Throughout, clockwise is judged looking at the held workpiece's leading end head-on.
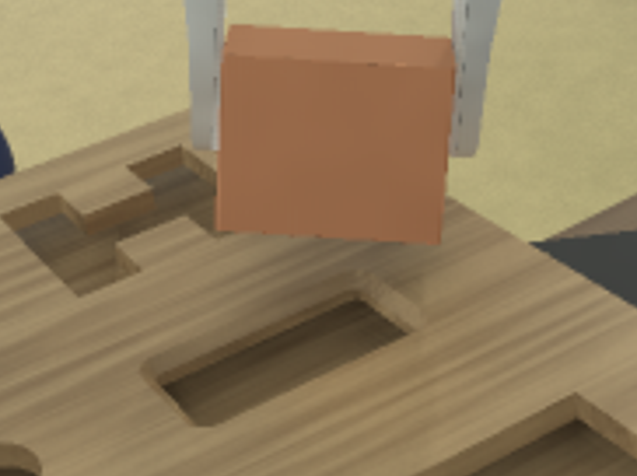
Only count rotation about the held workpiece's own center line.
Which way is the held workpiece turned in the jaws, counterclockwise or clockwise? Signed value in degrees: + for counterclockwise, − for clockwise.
6

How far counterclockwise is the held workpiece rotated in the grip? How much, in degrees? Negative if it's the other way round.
6
